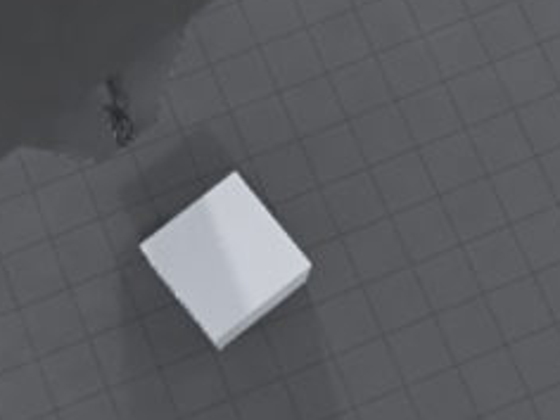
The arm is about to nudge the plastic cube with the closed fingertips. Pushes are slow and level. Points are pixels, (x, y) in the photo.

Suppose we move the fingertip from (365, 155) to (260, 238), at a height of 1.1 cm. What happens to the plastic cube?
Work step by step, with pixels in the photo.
In the photo, it goes mostly left.
The center of mass is at (226, 264).
The push's line passes through the center of mass.
Pushing left, through the center of mass, slides it with almost no turn.
Answer: It slides along with almost no turn.
